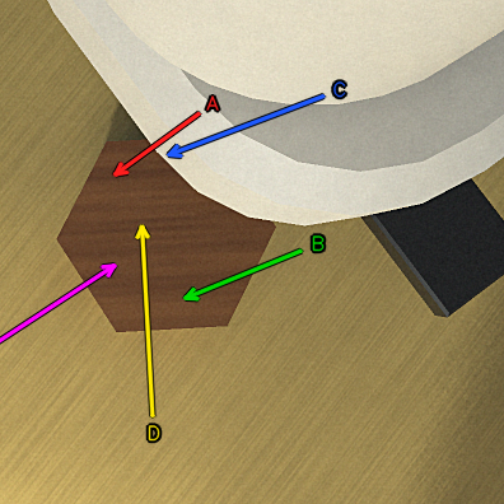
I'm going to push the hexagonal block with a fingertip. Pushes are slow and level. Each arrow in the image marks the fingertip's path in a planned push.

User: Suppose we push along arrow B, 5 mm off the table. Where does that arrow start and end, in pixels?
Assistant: From [300, 251] to [186, 297]

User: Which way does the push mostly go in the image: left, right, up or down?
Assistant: left

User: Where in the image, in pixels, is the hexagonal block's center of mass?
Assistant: [163, 236]

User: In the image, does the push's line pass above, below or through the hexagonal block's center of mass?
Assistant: Below it

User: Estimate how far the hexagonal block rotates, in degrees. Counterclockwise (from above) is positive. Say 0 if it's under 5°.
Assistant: -27
